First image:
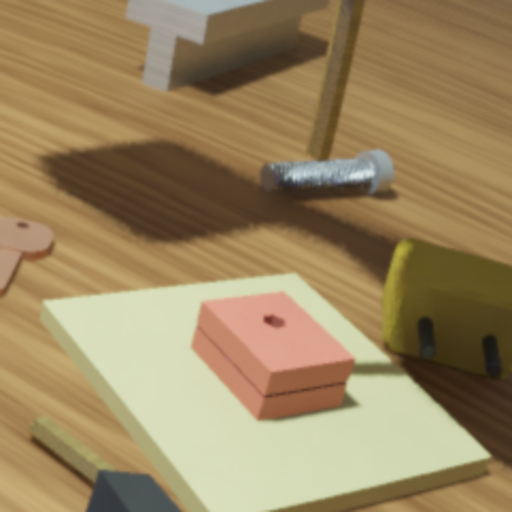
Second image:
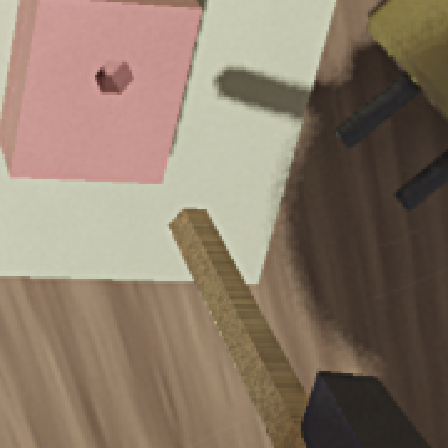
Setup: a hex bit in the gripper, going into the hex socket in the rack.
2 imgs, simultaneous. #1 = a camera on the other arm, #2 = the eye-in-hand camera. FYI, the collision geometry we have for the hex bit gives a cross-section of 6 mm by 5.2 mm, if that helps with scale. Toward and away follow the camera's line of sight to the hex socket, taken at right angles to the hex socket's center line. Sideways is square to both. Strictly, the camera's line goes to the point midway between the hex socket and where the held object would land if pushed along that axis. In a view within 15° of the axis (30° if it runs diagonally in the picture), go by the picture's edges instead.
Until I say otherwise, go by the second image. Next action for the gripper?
It's lined up and straight, so guide it straight in.
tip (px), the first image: x=316, y=156
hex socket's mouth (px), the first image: x=274, y=321
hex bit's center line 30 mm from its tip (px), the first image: x=345, y=30
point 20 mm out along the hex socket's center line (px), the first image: x=294, y=248
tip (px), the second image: x=189, y=224
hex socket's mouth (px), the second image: x=114, y=77
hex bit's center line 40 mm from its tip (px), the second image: x=297, y=434
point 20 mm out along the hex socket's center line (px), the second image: x=145, y=138
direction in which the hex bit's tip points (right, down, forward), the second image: [-0.16, -0.48, 0.86]
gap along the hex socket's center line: 43 mm
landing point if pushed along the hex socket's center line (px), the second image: x=114, y=76
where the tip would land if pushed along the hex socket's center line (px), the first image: x=274, y=321
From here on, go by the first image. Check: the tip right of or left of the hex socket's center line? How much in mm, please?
0 mm
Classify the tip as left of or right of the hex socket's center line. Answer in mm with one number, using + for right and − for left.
0
